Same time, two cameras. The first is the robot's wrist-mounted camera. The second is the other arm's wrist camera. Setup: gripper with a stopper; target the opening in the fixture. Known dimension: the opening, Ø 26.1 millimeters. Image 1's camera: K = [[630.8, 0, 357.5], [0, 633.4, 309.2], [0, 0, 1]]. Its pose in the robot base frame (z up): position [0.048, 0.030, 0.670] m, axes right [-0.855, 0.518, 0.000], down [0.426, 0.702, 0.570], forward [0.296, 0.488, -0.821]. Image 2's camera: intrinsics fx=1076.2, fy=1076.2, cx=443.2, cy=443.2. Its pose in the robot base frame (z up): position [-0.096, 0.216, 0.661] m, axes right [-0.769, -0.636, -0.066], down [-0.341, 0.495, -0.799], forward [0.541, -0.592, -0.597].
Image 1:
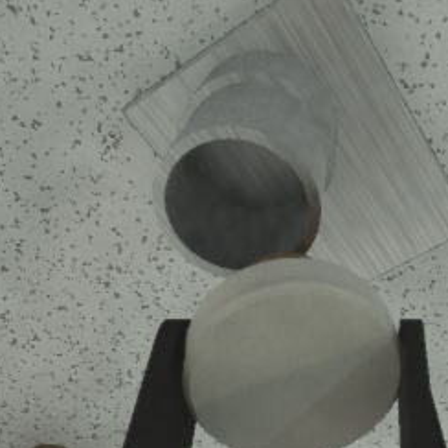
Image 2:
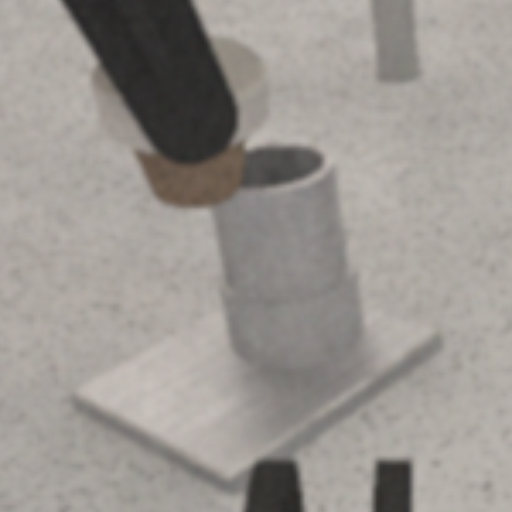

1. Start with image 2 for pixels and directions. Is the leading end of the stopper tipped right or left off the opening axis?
Left
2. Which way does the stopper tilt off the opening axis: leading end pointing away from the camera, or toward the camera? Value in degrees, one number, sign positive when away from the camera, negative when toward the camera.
9.4
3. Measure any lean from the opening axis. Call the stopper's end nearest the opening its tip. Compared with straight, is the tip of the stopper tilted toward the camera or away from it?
The tip is tilted 9.4° away from the camera.
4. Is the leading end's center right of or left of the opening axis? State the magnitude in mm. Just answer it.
17 mm left
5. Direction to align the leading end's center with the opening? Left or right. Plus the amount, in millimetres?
17 mm right
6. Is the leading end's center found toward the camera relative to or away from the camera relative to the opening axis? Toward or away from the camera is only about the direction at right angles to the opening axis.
Toward
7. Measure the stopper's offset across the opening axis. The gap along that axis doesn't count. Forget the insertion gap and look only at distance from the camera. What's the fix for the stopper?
Move it away from the camera.
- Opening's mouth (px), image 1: (237, 209)
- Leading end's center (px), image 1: (285, 297)
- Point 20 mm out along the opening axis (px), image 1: (217, 265)
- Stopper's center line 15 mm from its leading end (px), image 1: (291, 340)
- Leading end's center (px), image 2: (196, 184)
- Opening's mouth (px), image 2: (269, 166)
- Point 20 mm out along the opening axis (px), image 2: (254, 79)
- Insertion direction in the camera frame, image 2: [0.07, 0.80, 0.60]
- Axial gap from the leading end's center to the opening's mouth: 2 mm
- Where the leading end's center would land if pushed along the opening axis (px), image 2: (198, 193)
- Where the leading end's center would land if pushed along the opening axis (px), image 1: (286, 291)
